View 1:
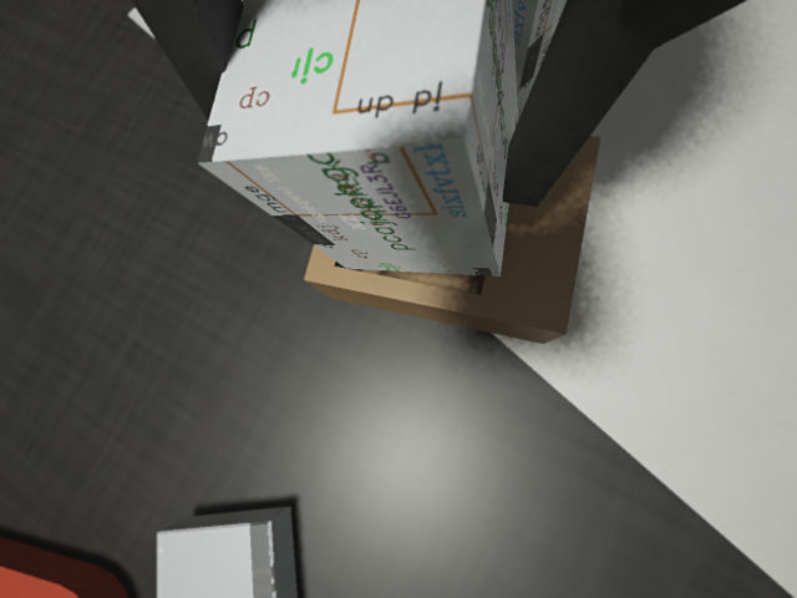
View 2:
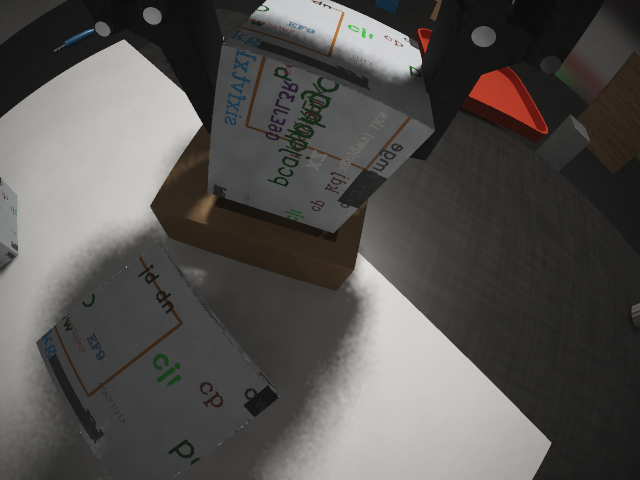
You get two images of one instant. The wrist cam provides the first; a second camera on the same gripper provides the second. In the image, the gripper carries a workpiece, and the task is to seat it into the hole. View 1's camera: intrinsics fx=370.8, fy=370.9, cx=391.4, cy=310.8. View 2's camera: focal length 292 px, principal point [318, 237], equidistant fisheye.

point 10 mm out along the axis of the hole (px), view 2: [294, 157]
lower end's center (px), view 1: [429, 198]
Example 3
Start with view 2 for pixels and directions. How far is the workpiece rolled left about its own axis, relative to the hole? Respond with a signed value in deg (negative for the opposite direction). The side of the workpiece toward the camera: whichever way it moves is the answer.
-5
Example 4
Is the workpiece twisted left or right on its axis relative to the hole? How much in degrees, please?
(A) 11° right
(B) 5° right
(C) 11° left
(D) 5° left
B
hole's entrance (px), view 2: [291, 175]
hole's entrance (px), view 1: [421, 209]
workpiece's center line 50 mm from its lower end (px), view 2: [344, 42]
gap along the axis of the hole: 6.6 mm
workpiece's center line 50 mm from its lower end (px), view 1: [344, 33]
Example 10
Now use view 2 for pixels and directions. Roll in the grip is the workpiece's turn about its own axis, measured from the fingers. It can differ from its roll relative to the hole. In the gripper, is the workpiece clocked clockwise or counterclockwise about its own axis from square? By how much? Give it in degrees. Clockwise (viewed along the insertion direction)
0°
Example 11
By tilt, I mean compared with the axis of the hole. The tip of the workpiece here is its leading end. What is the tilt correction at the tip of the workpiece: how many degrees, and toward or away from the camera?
2° toward the camera
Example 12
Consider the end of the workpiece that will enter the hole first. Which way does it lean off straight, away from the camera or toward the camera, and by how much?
Away from the camera, 2°
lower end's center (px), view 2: [286, 162]
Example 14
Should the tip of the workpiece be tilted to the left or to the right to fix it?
The tip should be tilted to the right.
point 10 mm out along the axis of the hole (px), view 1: [418, 192]
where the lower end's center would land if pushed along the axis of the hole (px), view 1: [430, 209]
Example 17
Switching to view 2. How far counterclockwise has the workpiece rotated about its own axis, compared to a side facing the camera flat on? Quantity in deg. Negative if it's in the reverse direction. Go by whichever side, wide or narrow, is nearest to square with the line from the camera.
5
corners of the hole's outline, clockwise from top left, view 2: [258, 124], [357, 152], [335, 242], [213, 205]
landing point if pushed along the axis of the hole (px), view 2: [284, 174]
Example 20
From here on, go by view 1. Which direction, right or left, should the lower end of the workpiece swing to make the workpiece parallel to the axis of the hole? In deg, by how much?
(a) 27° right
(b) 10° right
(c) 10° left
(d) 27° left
c
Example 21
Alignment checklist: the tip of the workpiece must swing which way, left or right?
left
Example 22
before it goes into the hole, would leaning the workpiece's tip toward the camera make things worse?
yes
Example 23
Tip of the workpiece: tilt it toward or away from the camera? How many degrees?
Away, 4°
